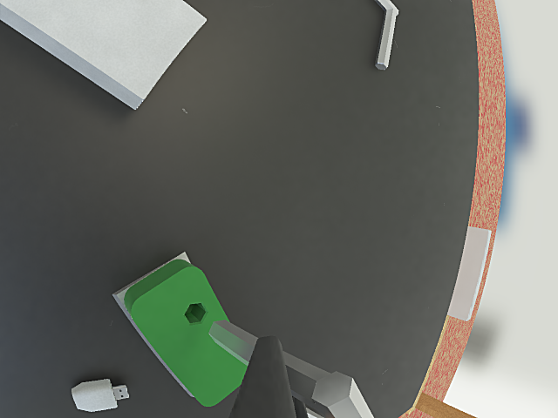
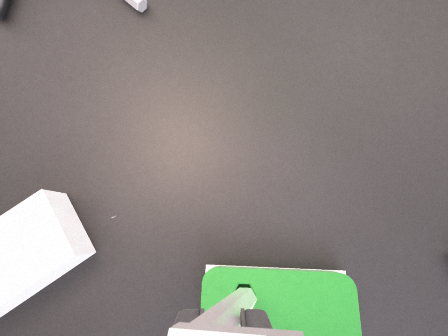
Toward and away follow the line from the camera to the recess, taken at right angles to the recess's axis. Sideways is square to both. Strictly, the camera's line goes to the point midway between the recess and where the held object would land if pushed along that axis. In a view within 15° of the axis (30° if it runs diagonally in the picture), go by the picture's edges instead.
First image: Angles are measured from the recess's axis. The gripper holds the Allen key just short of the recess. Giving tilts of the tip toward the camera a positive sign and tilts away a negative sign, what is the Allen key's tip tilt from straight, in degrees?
-9.6°
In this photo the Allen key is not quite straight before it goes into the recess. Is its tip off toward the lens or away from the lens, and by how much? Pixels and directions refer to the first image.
Away from the lens, 9.6°
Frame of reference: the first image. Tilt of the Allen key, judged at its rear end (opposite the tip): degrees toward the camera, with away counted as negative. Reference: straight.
9.6°
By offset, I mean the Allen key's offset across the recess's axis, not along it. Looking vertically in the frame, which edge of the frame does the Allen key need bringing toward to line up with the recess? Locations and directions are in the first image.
The bottom edge
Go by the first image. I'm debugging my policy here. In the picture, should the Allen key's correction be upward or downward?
Downward
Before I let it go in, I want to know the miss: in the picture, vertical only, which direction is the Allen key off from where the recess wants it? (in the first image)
Up
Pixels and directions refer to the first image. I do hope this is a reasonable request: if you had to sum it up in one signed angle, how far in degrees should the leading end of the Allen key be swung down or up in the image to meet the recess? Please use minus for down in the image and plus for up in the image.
+2.6°
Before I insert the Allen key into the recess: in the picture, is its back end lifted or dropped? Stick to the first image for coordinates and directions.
Lifted
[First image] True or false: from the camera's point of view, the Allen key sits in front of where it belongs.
False
